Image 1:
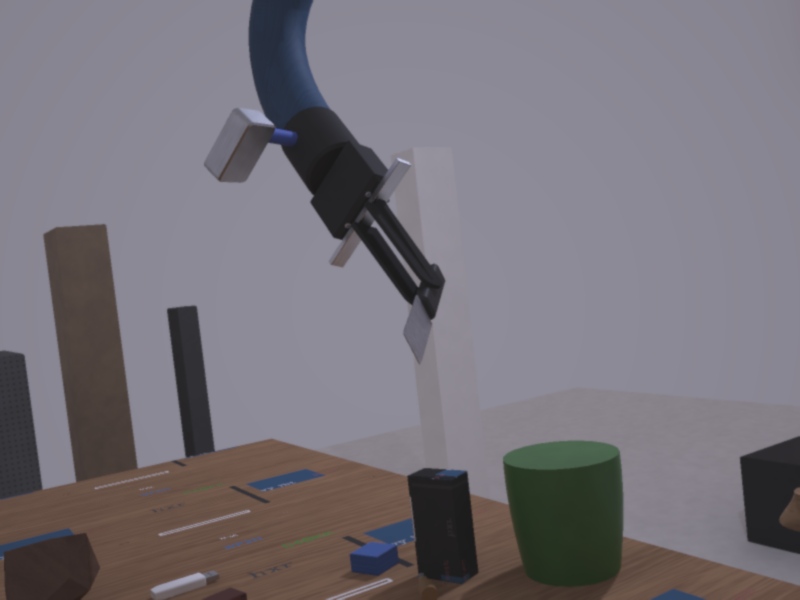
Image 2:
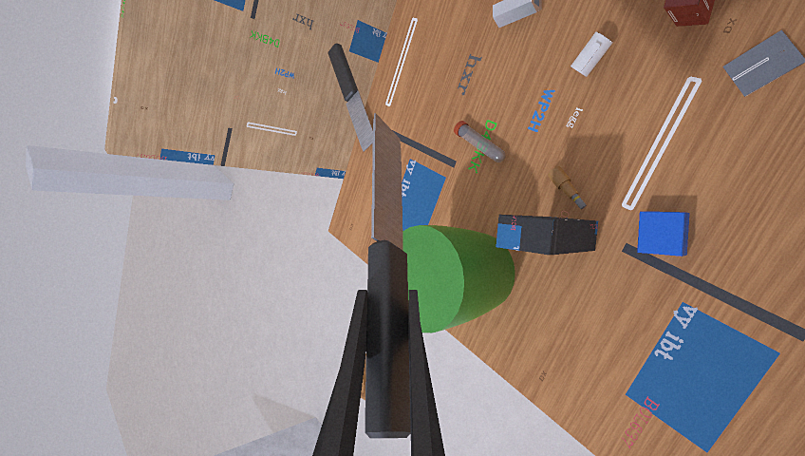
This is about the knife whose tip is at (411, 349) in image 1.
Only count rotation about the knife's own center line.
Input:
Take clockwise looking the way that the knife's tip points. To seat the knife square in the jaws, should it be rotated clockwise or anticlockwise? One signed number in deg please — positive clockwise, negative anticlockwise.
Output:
30

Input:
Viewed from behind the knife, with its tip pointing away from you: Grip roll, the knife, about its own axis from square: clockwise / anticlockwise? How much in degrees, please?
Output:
Anticlockwise, 30°

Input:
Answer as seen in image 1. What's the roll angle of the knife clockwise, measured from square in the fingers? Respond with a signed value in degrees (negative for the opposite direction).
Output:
30
